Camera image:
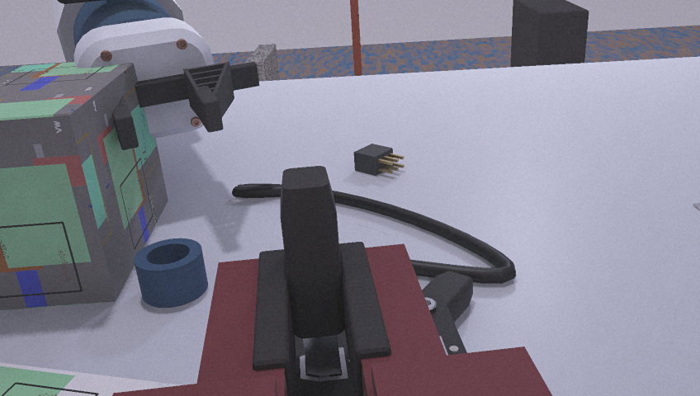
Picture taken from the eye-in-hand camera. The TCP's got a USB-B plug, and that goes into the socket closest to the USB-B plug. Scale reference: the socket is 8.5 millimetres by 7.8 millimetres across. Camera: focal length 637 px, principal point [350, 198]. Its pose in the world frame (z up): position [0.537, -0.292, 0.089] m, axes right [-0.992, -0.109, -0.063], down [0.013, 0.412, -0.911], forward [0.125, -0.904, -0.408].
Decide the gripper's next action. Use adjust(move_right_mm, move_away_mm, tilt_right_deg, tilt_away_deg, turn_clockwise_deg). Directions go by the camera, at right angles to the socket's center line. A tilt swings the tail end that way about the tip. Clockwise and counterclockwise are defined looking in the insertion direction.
adjust(0.0, -0.1, 0, 0, 0)
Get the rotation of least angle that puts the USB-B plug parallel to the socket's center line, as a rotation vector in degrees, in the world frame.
[0, 0, 0]
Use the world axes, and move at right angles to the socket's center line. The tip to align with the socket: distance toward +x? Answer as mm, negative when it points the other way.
0.0
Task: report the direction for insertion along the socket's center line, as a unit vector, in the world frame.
[0.00, 0.00, -1.00]
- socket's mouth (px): [323, 365]
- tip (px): [322, 364]
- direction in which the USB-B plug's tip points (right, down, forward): [0.06, 0.91, 0.41]
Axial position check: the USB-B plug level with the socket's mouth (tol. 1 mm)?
yes
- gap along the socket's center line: 0.2 mm
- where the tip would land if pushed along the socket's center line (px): [322, 364]
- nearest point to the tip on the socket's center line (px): [322, 364]
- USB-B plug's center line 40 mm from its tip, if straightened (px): [306, 199]
